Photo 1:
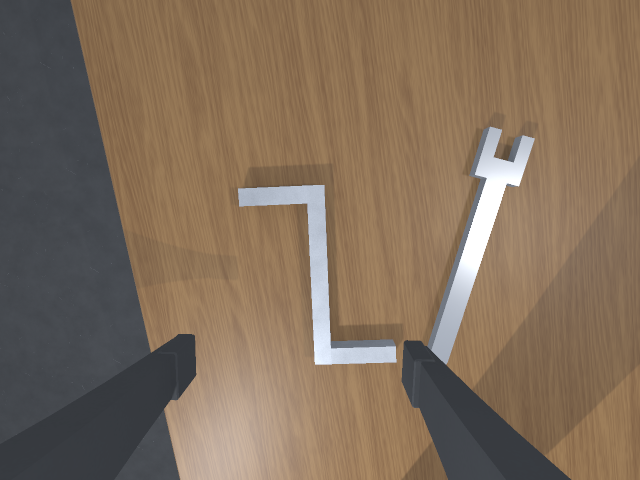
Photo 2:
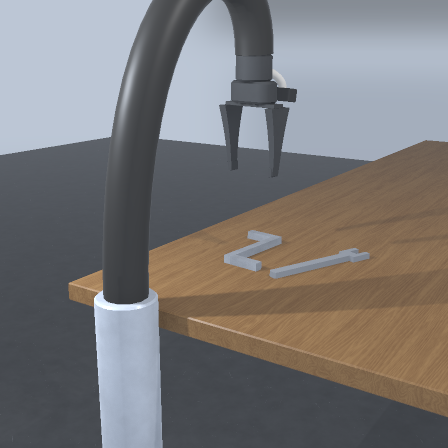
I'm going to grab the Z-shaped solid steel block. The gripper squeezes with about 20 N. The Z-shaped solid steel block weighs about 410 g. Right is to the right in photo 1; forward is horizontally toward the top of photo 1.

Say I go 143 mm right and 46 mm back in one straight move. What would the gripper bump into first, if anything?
Nothing
